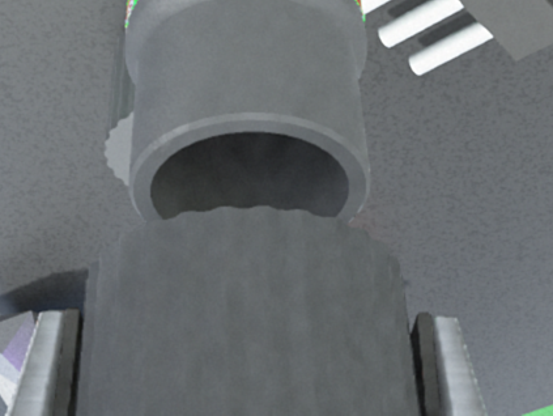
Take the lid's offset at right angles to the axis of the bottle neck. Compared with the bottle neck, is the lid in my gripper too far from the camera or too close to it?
It's too close to the camera.

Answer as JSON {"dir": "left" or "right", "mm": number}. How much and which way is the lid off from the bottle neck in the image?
{"dir": "left", "mm": 1}

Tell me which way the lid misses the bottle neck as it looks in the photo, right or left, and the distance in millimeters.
Left, 1 millimeter

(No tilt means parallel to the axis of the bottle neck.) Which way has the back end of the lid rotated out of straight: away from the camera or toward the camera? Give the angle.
Away from the camera, 3.5°
